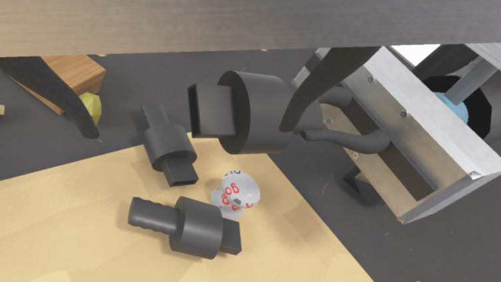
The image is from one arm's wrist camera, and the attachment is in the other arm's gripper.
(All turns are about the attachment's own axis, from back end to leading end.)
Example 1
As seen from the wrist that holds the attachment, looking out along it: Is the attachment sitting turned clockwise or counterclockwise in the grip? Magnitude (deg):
Counterclockwise, 30°
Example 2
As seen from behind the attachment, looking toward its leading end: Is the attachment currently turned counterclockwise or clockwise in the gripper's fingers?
Counterclockwise
